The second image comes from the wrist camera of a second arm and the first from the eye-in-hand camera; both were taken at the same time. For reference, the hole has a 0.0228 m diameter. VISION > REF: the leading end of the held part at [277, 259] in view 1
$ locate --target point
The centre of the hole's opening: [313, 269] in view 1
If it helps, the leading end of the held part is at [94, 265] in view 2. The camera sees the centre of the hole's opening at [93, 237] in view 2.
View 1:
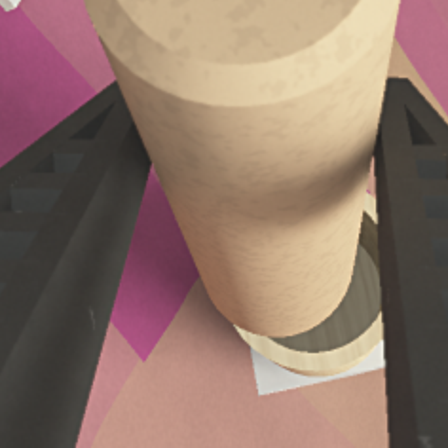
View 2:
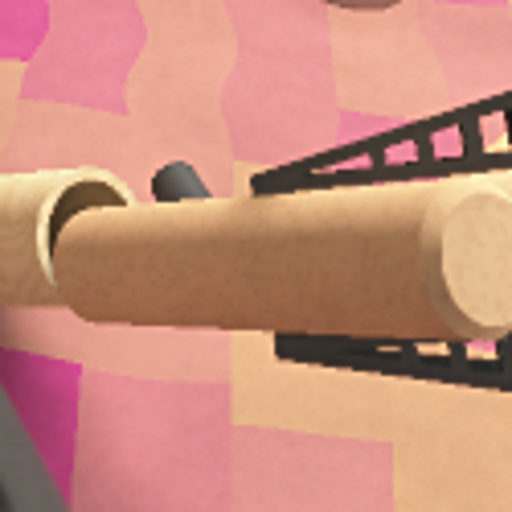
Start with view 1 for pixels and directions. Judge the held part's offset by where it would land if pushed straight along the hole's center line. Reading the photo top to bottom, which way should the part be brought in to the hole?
Toward the bottom
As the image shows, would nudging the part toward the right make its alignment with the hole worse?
No
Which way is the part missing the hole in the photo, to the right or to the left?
It's missing it to the left.
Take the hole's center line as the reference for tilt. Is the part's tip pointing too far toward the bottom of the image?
Yes
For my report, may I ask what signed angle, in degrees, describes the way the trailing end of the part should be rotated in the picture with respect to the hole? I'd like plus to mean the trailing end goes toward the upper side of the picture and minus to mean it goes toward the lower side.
-5.5°
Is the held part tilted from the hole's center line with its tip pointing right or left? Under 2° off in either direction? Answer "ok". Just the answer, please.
ok
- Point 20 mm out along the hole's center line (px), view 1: [310, 252]
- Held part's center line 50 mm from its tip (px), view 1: [266, 156]
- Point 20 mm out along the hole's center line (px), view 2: [160, 235]
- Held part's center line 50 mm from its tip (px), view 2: [260, 262]
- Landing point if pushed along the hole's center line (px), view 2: [91, 265]
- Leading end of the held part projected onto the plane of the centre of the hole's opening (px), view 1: [278, 260]
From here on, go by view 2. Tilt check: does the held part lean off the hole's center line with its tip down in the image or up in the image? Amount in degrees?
Down, 0.5°
